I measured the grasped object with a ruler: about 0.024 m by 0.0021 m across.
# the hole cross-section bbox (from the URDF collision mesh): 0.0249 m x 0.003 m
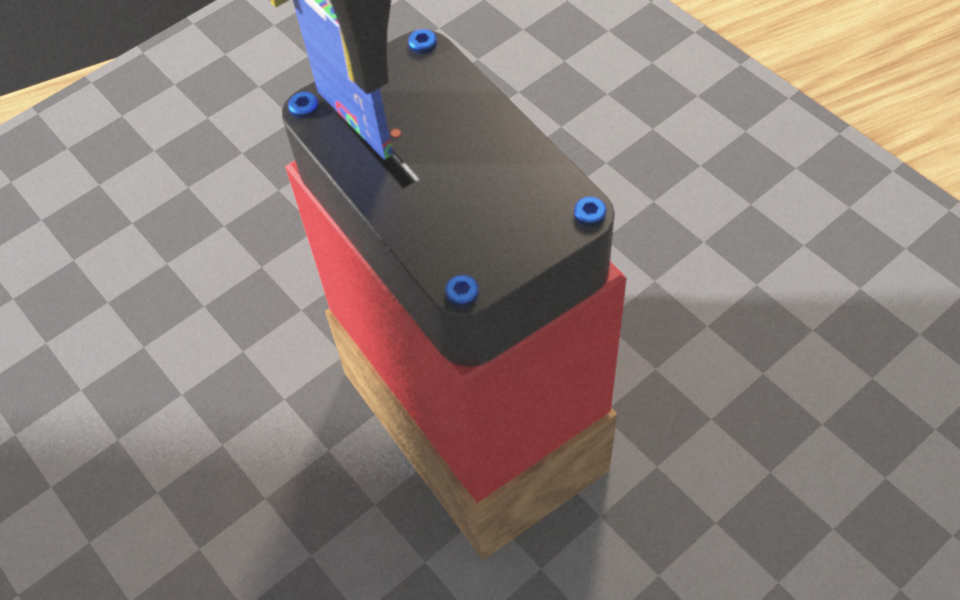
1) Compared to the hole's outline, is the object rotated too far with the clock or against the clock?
against
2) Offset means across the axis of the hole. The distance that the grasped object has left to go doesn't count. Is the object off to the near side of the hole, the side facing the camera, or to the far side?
far
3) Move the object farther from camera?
No
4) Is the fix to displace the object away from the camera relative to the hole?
No
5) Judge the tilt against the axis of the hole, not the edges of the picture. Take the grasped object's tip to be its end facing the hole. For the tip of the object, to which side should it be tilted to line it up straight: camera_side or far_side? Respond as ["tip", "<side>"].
["tip", "camera_side"]
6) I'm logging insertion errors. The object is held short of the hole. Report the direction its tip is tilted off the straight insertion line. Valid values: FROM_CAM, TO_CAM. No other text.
FROM_CAM
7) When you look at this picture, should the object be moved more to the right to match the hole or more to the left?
right
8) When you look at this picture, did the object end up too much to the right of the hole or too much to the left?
left
